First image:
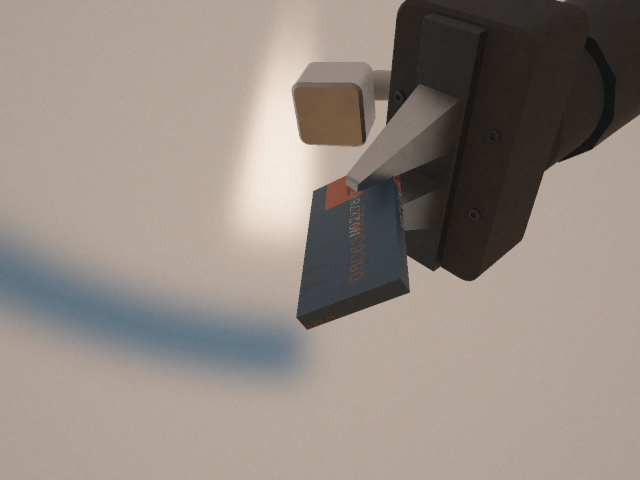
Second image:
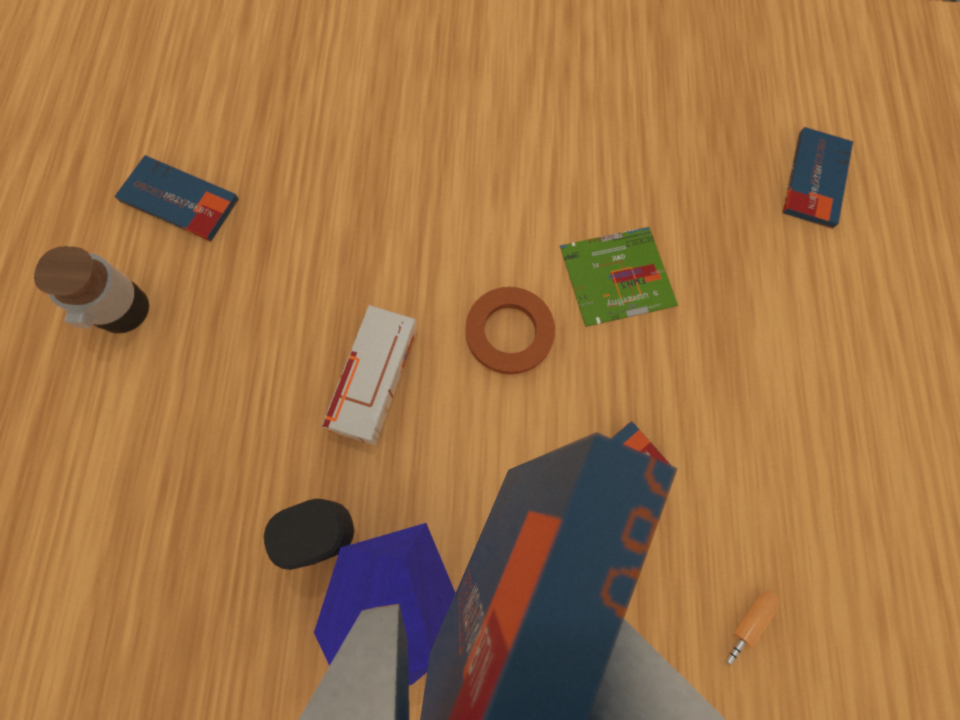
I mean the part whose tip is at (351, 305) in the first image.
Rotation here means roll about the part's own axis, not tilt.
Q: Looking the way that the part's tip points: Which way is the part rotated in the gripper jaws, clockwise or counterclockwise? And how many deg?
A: 32° clockwise
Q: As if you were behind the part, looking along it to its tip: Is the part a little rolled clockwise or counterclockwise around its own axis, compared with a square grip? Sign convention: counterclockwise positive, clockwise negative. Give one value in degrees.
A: -32
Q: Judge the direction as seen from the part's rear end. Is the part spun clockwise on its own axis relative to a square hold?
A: Yes
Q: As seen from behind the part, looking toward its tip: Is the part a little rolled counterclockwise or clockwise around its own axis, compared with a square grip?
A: Clockwise
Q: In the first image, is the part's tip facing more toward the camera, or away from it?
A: Toward
